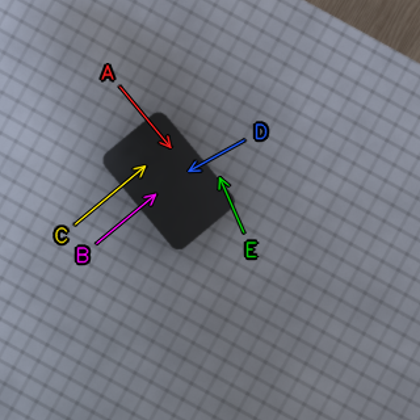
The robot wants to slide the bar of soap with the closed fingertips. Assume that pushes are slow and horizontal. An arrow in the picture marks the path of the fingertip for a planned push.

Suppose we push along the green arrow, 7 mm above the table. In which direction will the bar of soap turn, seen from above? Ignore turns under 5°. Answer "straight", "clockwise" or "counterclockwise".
counterclockwise
